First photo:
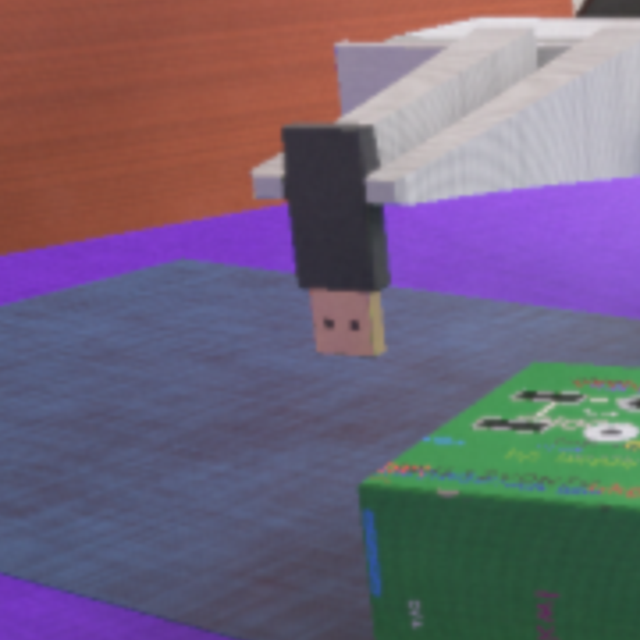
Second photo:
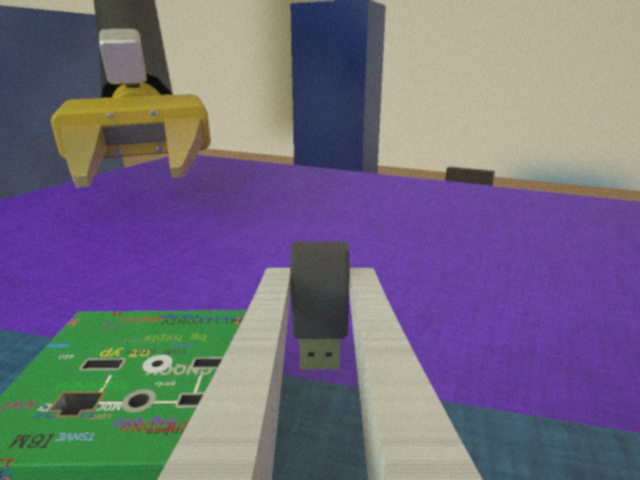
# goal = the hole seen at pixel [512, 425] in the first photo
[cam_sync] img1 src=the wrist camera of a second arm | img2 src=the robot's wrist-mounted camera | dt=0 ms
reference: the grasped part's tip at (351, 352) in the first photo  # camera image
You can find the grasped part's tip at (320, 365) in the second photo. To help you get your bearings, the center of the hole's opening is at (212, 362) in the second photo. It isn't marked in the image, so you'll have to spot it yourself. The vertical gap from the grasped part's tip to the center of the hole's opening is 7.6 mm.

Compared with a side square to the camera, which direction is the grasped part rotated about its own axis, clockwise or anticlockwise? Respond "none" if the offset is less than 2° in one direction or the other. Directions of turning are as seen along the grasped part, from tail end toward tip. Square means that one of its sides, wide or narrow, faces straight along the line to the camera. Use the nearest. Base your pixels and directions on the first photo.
Clockwise

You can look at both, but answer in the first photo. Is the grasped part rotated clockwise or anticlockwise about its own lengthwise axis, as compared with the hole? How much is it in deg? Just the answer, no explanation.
Clockwise, 1°

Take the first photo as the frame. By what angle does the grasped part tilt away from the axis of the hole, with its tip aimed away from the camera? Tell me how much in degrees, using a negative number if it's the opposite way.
0

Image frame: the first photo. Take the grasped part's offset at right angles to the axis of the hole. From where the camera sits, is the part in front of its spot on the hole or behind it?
behind

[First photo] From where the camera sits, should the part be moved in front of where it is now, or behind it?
in front

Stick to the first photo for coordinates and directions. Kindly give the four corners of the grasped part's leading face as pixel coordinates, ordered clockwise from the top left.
(316, 353), (328, 347), (386, 351), (374, 357)

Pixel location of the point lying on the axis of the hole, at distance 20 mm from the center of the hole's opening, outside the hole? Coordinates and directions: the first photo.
(504, 310)

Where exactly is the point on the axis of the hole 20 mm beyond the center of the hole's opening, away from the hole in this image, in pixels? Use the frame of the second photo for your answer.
(206, 311)

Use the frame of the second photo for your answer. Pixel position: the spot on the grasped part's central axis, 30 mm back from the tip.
(319, 278)

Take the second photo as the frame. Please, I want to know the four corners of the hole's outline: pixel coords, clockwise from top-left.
(195, 358), (231, 358), (229, 367), (192, 367)

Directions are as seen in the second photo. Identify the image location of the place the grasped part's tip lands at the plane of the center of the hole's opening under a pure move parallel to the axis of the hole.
(320, 385)

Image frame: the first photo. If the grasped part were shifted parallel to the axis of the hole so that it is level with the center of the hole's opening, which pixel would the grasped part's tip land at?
(355, 393)
